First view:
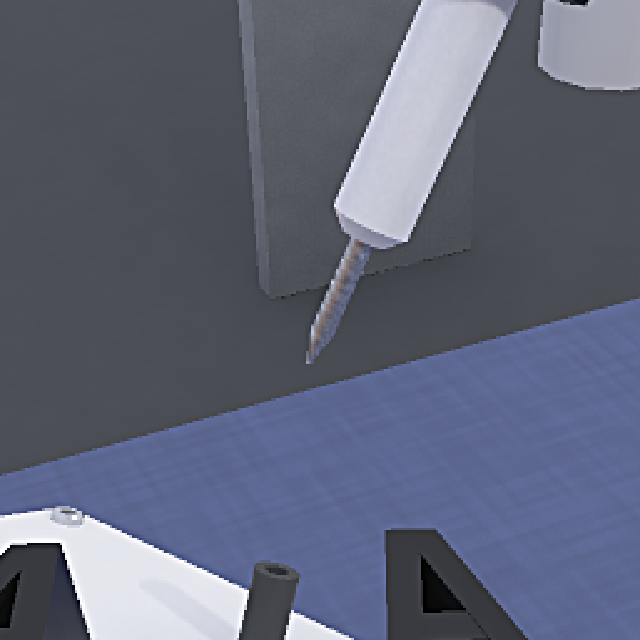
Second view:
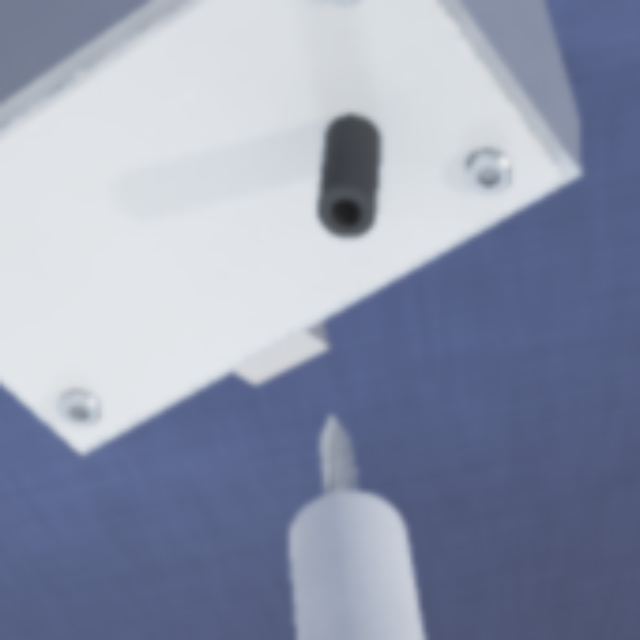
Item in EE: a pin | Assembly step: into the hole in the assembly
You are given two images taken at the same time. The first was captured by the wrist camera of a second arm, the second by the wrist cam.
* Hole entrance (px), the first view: x=277, y=570
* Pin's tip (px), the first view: x=308, y=363
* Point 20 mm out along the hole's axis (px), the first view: x=311, y=420
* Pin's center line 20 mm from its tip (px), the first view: x=376, y=208
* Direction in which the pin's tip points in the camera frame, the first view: [-0.42, 0.83, 0.37]
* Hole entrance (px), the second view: x=346, y=213
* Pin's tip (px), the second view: x=332, y=417
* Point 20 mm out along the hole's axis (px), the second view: x=333, y=346
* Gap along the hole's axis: 27 mm
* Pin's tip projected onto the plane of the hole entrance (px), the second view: x=349, y=233
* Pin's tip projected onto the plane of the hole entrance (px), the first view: x=261, y=569
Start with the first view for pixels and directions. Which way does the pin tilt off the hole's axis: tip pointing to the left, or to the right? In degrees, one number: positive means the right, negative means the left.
-11
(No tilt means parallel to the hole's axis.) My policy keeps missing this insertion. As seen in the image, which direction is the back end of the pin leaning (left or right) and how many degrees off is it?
Right, 11 degrees
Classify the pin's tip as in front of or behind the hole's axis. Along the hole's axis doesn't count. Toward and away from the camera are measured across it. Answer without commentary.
In front
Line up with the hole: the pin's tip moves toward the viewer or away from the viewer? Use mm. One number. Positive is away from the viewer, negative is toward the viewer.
1
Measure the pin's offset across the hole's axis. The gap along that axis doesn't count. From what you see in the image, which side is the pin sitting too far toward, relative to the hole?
The left
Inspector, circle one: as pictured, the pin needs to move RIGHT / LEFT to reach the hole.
Right
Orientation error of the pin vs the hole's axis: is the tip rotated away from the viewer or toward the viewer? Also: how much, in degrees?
4° away
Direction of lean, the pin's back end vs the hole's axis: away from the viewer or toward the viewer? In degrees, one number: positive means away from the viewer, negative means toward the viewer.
-4
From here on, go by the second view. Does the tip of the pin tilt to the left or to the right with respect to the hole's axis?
Left
